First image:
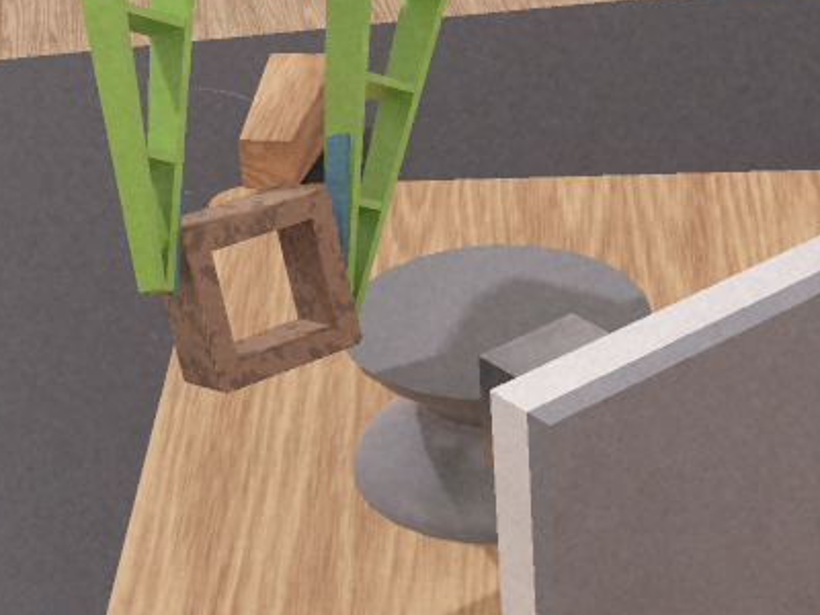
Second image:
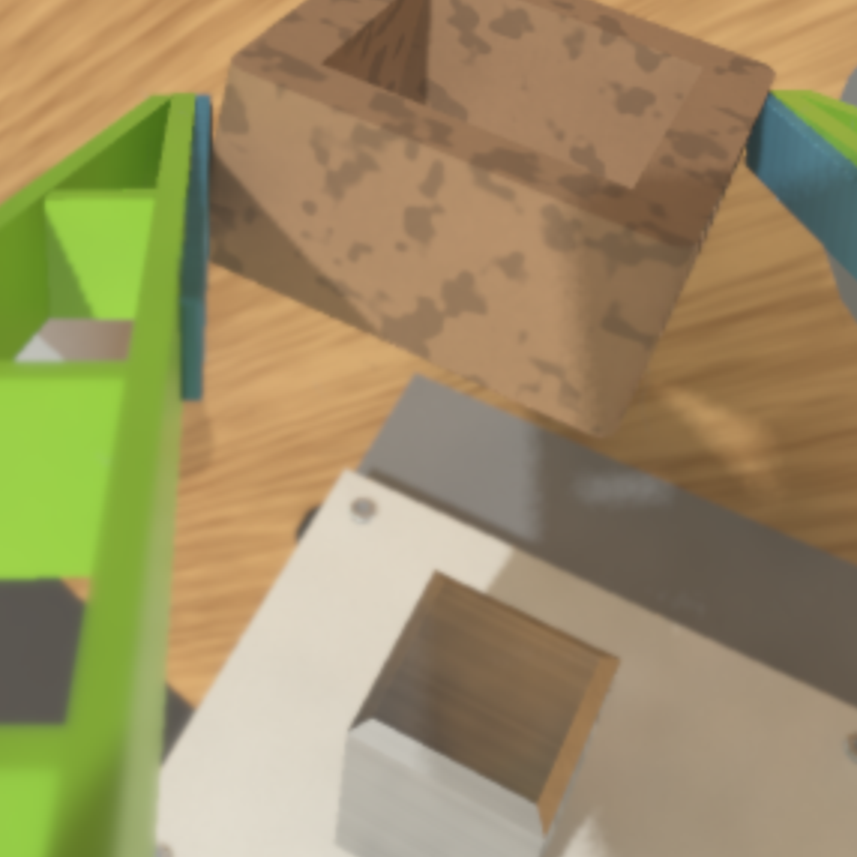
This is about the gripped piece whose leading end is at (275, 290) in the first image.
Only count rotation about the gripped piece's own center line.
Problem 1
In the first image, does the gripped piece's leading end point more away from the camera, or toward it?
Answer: toward
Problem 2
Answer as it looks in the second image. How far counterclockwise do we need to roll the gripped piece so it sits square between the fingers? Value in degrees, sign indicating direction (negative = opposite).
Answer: +27
